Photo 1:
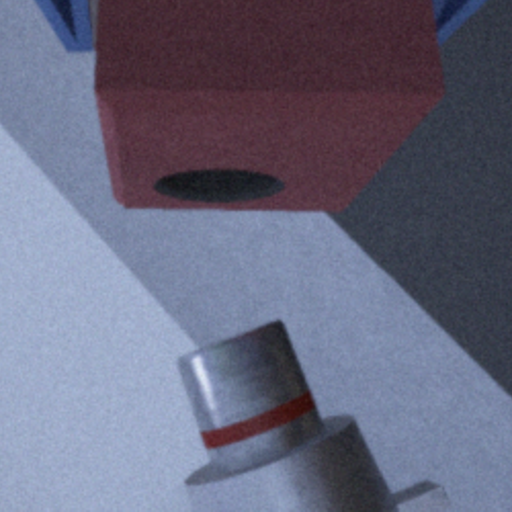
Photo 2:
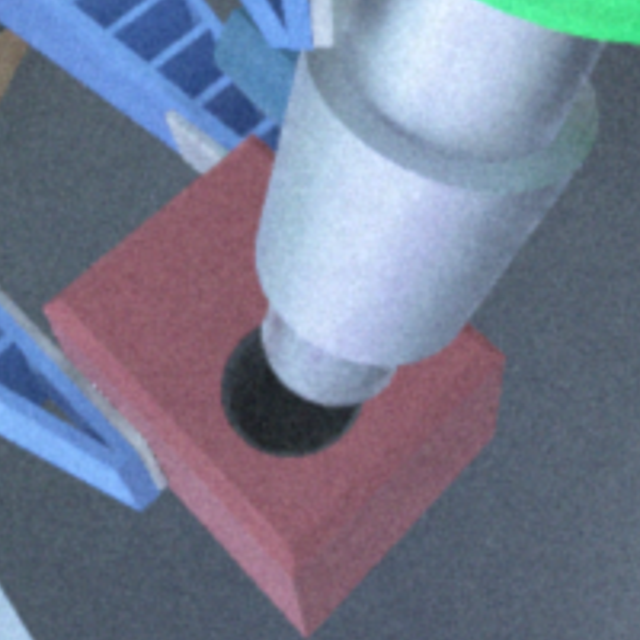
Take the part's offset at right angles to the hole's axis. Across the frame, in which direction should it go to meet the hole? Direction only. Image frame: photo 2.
left
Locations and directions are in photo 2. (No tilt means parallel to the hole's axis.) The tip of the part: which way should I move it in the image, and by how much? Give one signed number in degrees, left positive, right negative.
-19.3°
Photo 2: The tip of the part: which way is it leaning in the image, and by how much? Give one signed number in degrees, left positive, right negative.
19.3°
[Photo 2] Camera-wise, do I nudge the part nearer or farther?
farther
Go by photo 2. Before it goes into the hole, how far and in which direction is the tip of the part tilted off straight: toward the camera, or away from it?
8.9° toward the camera
